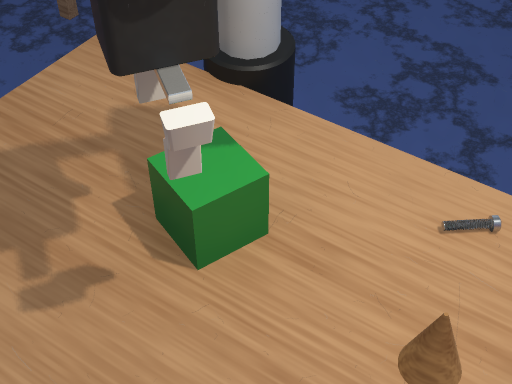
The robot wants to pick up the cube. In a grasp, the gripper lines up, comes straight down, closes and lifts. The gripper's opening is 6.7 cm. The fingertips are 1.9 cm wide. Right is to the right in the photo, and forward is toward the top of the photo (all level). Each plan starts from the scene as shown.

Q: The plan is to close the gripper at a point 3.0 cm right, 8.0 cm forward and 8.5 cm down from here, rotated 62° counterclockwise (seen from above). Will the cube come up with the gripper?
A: No

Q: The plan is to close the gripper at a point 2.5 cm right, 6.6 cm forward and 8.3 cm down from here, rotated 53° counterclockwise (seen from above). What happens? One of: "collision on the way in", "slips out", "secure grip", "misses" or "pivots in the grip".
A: slips out

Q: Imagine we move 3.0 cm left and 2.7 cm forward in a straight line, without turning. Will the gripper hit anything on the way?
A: No

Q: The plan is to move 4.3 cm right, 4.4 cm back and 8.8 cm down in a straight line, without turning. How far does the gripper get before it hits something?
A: About 7.3 cm
